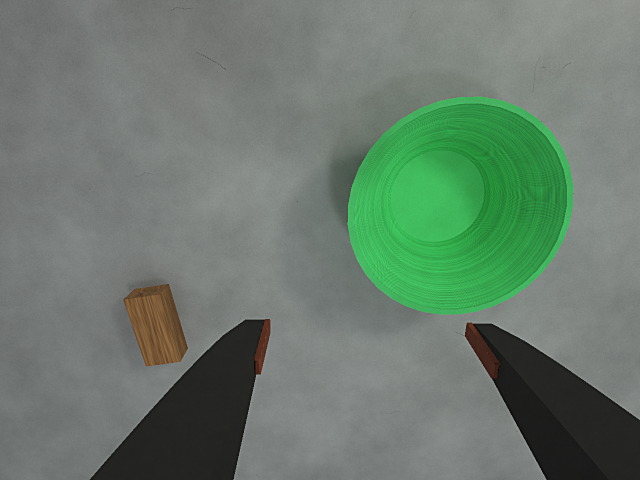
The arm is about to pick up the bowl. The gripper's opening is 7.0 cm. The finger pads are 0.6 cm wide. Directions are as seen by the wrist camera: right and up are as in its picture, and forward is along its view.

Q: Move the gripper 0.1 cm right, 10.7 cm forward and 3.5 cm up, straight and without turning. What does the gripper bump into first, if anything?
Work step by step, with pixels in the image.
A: Path of the gripper's tip: (367, 327) to (348, 234)
Height above the table: 15.3 cm to 4.0 cm
Nothing is in the way.
Answer: Nothing

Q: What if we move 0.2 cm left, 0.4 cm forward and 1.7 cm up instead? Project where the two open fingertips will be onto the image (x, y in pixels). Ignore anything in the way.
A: (267, 276) and (457, 280)

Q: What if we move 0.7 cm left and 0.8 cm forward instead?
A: (254, 321) and (439, 324)
